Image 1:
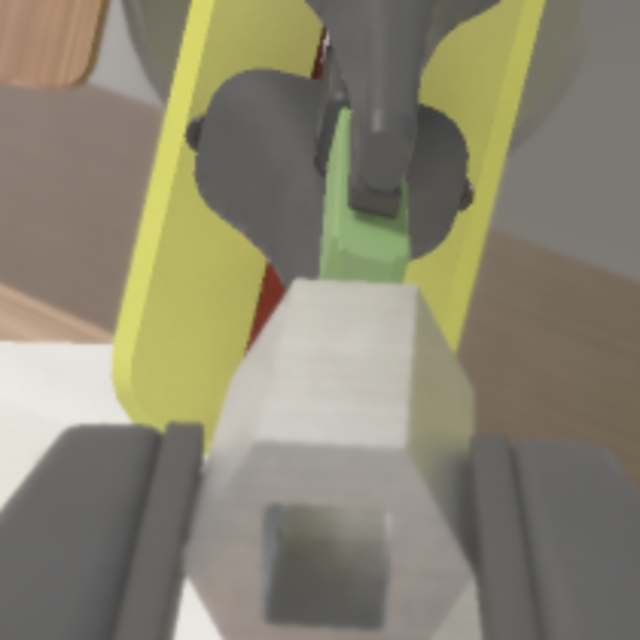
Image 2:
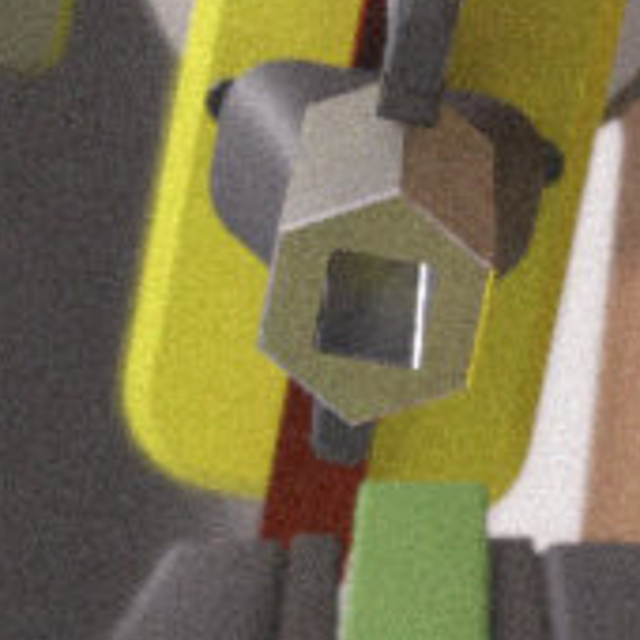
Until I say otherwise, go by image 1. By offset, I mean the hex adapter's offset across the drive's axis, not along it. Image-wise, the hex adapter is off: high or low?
High
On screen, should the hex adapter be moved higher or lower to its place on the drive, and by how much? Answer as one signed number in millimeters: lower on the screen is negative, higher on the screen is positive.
-3.9 mm
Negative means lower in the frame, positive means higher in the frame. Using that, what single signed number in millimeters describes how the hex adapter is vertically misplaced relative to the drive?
+3.9 mm
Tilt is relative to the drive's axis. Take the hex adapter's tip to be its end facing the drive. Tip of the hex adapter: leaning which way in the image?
Right
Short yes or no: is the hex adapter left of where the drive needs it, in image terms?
Yes
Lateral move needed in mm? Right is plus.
0.6 mm
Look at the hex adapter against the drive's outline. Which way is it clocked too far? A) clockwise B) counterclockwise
B
